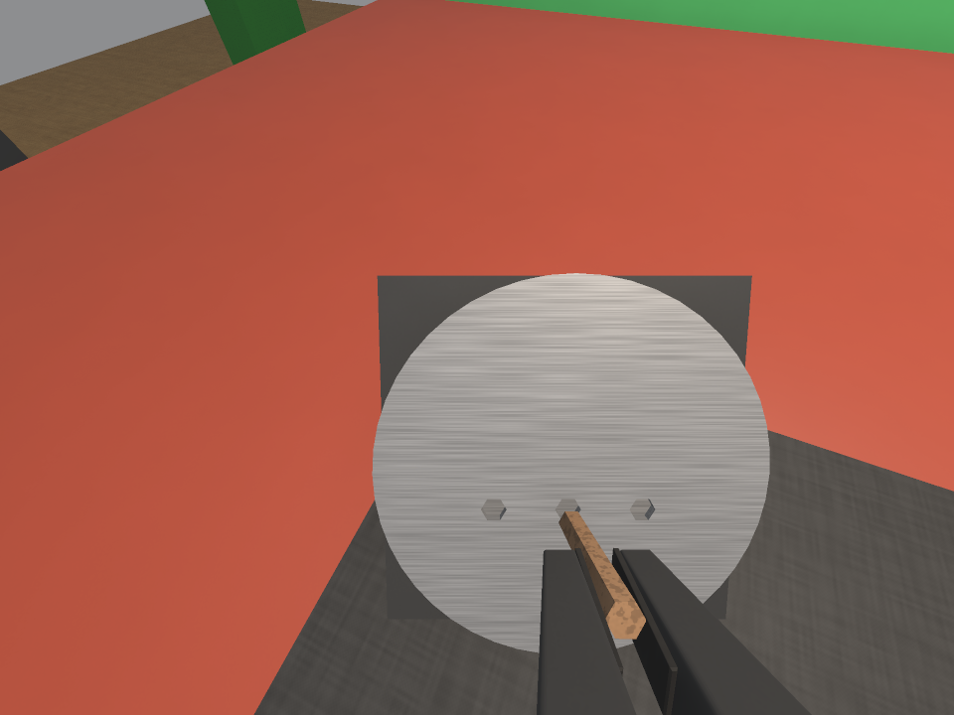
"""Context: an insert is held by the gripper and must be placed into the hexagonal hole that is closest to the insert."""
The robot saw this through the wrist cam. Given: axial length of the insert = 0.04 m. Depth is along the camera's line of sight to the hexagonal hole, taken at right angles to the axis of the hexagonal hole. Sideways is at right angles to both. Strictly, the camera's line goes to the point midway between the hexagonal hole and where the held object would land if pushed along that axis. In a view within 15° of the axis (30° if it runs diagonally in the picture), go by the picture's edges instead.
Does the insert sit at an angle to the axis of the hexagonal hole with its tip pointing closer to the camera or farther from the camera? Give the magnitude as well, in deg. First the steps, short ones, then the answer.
Tip at [571, 522]
30 mm back along its center line: [606, 585]
If it were straight, that would be at [606, 605]
The difference has a component of 17.2 px closer to the camera
At about 4.5 px/mm, that's 17.2 / 4.5 = 3.8 mm
Its tail end leans asin(3.8 / 30) = 7° that way, so its tip points farther from the camera
=> farther, 7°

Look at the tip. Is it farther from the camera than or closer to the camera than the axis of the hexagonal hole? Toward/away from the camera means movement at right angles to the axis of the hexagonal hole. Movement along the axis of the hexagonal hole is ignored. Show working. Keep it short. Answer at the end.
Tip at [571, 522], hexagonal hole at [568, 509]
Gap along the axis ≈ 5.4 mm
Pushed straight in, it lands at [567, 512]
Its miss has a component of 2.1 px farther from the camera
Scale that way ≈ 3.15 px/mm
Offset = 2.1 / 3.15 = 0.7 mm
=> farther

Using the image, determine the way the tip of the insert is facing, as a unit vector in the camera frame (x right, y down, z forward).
[0.00, 0.03, 1.00]

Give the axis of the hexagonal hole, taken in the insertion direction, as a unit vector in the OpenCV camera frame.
[0.00, -0.11, 0.99]

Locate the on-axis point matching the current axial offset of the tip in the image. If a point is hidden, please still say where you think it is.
[572, 519]

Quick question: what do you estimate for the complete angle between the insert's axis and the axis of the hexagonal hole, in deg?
8°
